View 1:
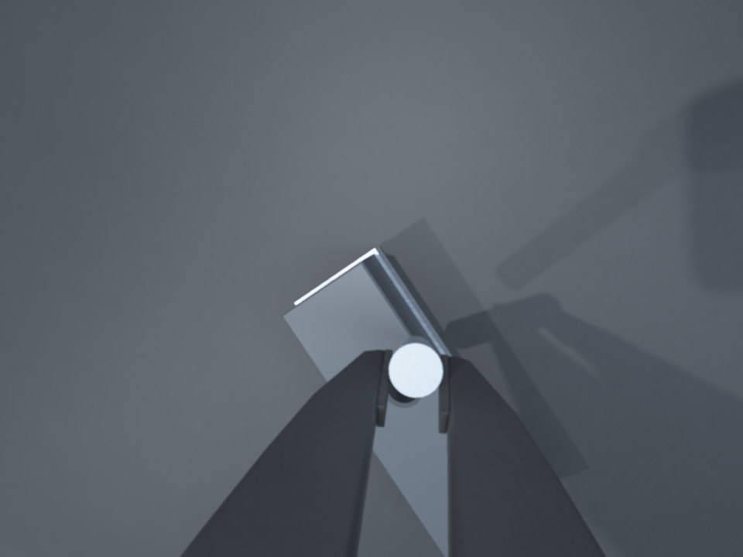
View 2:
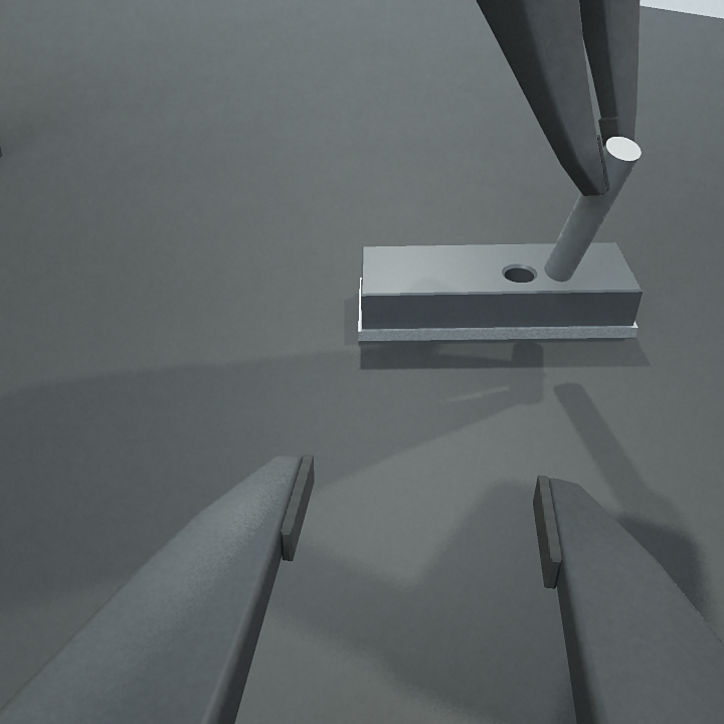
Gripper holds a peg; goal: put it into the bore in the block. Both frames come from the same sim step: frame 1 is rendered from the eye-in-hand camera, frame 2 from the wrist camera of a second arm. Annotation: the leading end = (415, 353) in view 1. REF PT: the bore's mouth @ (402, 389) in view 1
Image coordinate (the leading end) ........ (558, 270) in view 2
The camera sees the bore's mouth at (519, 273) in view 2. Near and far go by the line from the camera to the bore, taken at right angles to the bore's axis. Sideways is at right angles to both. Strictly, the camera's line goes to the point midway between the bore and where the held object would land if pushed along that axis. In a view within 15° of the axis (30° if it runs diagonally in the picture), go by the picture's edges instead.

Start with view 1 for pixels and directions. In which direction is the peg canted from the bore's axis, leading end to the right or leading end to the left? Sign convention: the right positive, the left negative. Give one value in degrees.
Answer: -2
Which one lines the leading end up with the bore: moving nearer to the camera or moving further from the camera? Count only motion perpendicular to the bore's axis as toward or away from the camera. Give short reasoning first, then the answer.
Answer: View 1: leading end at (415, 353), bore at (402, 389)
View 2: leading end at (558, 270), bore at (519, 273)
Let g be the gap along the axis, d the offset away from view 1's camera, and s the offset to the right in view 1
s ≈ -1.1 mm
In view 1 it looks -9.7 mm out along the axis: 0.45 g + 0.89 d + 0.01 s = -9.7
In view 2 it looks 2.0 mm out along the axis: 0.85 g + 0.37 d - 0.37 s = 2.0
Solving: g = 8.5 mm, d = -15.2 mm
So: further
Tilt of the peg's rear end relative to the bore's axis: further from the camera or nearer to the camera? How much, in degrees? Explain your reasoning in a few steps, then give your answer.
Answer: If it were straight, the peg would be seen about 22° from end-on
It's seen about 4° from end-on
Its rear end leans 22 - 4 = 18° nearer to the camera, so its leading end points further from the camera
So: nearer, 18 degrees
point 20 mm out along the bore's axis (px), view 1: (386, 422)
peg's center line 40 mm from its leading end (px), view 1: (415, 366)
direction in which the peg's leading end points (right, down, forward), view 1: [0.09, 0.09, 0.99]
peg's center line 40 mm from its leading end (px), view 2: (612, 169)
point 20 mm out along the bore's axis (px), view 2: (527, 217)
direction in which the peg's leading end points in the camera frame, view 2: [-0.11, 0.54, 0.83]
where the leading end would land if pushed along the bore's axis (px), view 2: (554, 293)
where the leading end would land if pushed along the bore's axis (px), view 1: (420, 342)
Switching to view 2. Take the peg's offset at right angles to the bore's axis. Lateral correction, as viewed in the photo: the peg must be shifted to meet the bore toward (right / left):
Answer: Left
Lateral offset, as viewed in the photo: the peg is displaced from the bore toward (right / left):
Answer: Right
